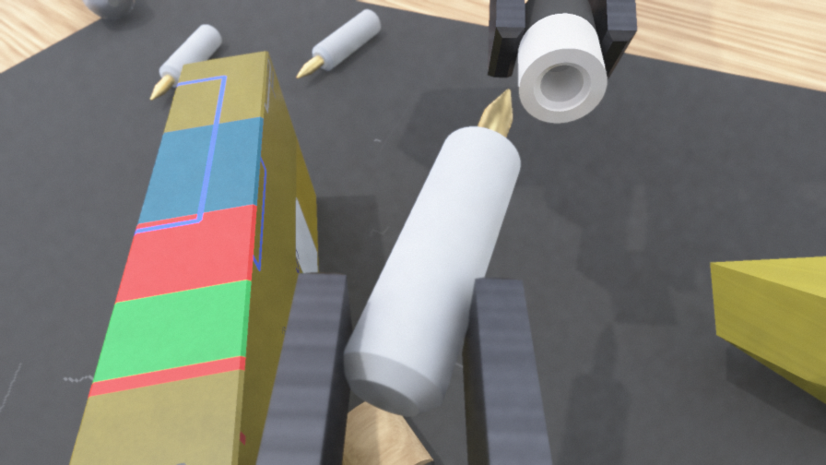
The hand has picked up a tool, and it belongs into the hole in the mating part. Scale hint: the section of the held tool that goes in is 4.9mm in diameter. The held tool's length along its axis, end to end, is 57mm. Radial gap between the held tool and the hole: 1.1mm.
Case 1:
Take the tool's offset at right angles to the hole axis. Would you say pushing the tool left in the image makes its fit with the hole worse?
Yes
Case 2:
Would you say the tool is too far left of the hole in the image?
Yes
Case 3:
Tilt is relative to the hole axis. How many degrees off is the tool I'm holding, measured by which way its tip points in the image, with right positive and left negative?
13°
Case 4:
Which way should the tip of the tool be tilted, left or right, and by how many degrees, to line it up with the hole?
Left, 13 degrees
